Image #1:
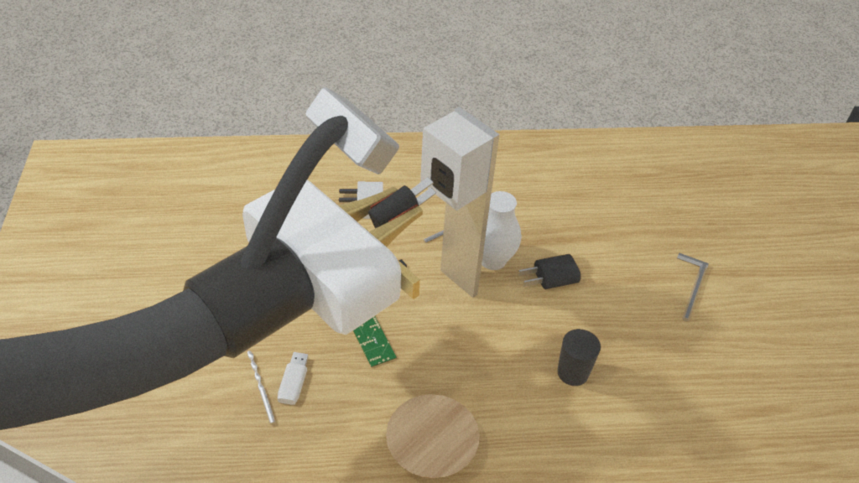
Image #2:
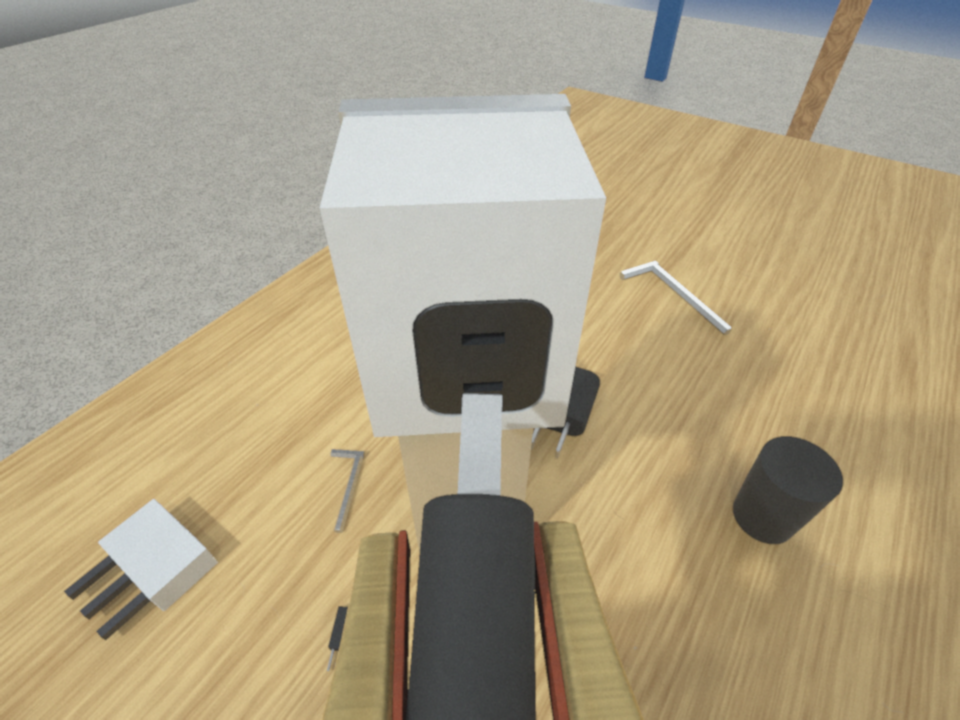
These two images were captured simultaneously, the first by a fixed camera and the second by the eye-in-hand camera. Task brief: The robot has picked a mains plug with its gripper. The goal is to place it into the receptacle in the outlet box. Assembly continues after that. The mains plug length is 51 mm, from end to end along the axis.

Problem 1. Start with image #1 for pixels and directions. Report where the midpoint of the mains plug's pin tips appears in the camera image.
(432, 185)

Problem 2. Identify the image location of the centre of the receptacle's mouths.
(442, 178)

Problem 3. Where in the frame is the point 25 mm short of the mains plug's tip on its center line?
(405, 205)

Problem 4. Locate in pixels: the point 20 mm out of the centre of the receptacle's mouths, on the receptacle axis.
(421, 190)

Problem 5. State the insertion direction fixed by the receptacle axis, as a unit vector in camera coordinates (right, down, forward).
[0.73, -0.47, 0.49]

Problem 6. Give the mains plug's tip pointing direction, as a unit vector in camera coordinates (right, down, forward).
[0.78, -0.59, 0.21]

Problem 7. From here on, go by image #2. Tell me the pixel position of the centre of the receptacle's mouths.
(483, 364)

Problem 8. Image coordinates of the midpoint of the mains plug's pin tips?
(482, 409)

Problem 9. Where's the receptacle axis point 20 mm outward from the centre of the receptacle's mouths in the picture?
(492, 456)

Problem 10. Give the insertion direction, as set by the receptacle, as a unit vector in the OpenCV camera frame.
[-0.07, -0.71, 0.70]

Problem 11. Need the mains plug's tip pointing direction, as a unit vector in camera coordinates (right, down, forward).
[0.03, -0.88, 0.47]

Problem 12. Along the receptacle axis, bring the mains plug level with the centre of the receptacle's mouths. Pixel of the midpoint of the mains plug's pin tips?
(478, 372)

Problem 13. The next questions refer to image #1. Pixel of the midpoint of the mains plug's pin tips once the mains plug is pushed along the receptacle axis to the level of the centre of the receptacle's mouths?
(441, 179)

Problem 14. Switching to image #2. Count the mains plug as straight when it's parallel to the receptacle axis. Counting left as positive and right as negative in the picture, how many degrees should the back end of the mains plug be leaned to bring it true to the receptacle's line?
-7°

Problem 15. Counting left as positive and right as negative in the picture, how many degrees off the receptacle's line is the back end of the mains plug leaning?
7°

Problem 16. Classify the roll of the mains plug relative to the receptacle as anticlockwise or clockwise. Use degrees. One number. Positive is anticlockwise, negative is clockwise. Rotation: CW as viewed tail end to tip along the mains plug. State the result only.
0

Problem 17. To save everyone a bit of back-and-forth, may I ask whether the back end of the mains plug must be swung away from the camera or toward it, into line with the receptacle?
Toward

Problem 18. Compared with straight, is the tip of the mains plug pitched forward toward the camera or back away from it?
The tip is pitched forward toward the camera.

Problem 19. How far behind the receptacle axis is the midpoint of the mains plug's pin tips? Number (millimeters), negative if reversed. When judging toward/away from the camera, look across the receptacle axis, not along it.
2

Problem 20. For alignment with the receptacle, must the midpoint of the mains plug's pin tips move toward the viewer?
yes

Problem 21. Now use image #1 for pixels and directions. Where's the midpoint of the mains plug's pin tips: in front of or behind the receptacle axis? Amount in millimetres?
2 mm behind
